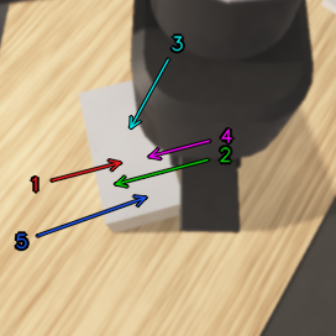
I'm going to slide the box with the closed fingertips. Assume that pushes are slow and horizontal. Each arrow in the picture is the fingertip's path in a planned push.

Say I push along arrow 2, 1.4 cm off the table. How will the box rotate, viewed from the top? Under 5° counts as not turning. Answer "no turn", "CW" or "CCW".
CW

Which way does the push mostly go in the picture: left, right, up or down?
left

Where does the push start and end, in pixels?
From (208, 159) to (116, 184)
